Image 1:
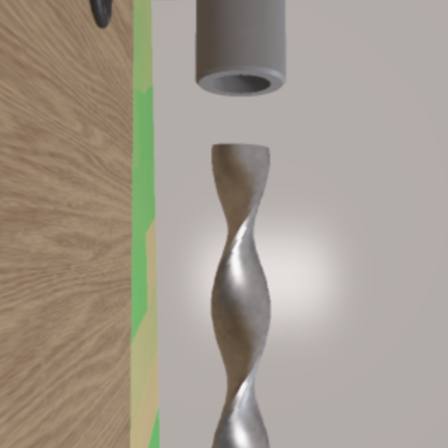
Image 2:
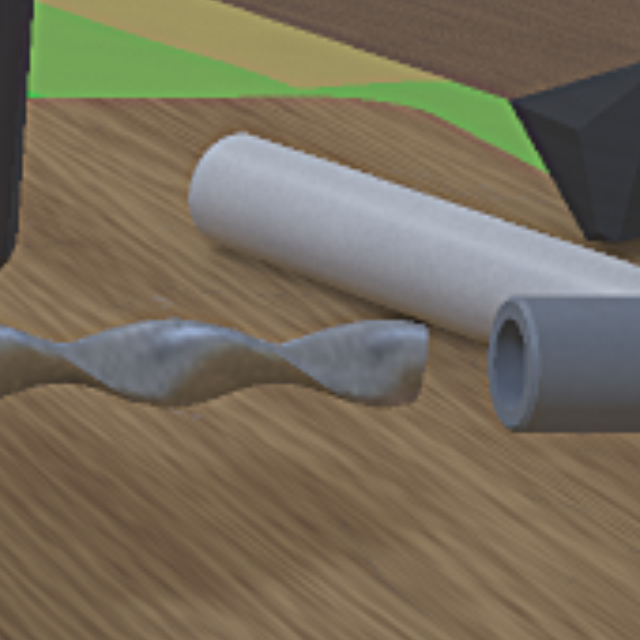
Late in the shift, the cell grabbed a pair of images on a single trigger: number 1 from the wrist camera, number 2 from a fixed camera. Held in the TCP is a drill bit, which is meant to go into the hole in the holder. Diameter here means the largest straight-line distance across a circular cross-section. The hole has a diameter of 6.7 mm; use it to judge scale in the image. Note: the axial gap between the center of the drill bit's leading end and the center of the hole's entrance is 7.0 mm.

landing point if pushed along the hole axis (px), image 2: (509, 364)
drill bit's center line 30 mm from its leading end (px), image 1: (240, 432)
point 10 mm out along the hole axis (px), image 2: (379, 363)
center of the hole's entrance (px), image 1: (240, 84)

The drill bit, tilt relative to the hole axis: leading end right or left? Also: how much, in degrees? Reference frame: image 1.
0 degrees
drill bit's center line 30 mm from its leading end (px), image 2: (17, 363)
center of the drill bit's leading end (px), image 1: (240, 146)
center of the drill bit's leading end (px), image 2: (418, 364)
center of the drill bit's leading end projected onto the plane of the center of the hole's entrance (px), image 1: (240, 84)
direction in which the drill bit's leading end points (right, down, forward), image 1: [0.00, -0.99, 0.15]
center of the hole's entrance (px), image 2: (509, 364)
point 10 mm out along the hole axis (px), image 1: (240, 173)
